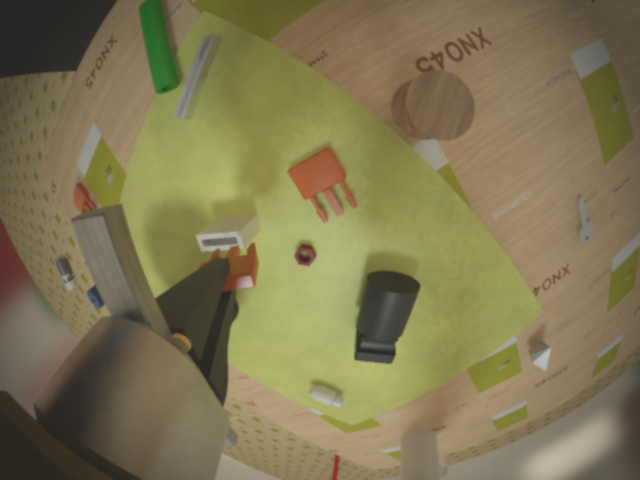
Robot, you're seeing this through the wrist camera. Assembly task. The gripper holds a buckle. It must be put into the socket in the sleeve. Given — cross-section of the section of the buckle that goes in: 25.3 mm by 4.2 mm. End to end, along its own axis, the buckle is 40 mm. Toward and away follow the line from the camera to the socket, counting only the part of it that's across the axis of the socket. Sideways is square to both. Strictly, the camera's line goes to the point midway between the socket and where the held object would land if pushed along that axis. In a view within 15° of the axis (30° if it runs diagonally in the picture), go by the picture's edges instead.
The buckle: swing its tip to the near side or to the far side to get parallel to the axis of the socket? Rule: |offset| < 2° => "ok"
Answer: Near side

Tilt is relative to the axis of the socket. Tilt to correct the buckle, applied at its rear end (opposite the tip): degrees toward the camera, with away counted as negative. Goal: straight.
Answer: -15°

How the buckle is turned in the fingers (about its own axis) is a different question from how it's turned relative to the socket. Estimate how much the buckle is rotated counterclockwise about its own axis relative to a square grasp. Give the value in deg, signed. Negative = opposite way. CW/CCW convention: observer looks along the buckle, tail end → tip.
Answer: +3

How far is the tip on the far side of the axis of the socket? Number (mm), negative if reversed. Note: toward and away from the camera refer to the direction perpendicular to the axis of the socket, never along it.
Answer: -13.7

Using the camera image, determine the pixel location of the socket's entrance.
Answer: [219, 241]

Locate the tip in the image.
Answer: [235, 249]

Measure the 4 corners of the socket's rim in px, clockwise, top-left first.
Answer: [201, 239], [236, 236], [238, 244], [203, 246]

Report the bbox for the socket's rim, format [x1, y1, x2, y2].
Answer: [201, 236, 238, 246]

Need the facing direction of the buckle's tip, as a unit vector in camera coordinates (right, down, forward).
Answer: [-0.14, -0.38, 0.92]

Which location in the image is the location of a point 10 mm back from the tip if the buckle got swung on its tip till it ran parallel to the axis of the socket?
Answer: [227, 257]

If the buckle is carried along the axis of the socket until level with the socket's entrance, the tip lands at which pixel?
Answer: [243, 240]
